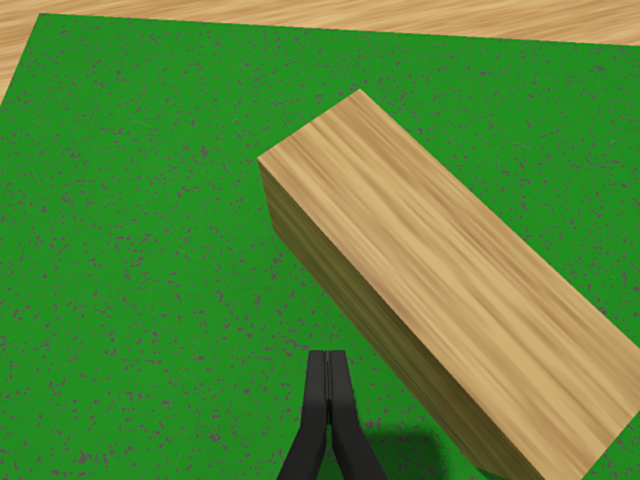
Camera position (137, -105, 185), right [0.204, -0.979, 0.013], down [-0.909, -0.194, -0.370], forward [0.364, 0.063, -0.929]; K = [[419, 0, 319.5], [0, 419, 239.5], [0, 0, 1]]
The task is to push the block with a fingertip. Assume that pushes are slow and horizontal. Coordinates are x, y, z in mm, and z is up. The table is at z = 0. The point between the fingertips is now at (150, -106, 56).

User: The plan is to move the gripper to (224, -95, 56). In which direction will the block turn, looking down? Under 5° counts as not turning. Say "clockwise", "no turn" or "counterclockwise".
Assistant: clockwise

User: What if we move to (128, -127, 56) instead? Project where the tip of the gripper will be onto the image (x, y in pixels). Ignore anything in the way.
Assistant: (385, 457)

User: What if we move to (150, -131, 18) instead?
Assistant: (388, 386)

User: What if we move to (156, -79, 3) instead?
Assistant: (264, 346)

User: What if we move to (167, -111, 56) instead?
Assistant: (354, 309)

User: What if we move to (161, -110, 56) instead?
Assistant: (347, 328)

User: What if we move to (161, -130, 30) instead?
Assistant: (396, 352)

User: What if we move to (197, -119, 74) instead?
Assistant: (403, 203)

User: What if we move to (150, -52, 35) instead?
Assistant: (174, 336)
